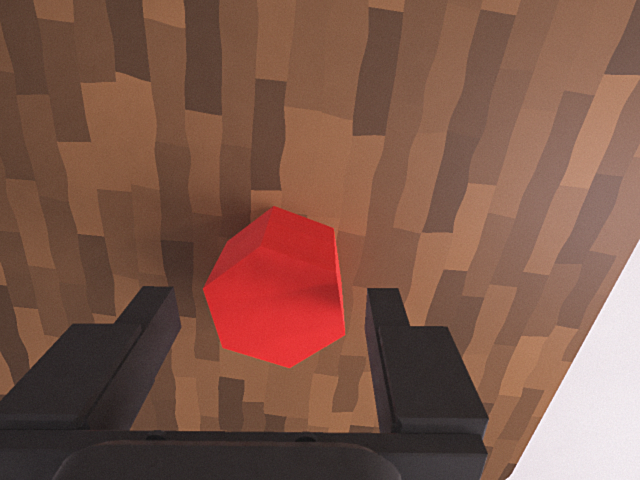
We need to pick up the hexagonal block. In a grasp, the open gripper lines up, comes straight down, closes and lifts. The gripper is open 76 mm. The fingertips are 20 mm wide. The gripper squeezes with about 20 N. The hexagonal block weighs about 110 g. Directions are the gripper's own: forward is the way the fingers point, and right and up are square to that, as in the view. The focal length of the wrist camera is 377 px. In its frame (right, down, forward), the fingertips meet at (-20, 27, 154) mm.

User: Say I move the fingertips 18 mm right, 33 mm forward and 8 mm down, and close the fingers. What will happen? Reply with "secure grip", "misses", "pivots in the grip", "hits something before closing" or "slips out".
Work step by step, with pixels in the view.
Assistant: Open fingertips: (240, 278) and (393, 279)
Their height above the table: 20 mm
Way in: a finger hits the hexagonal block at (223, 293).
Answer: hits something before closing
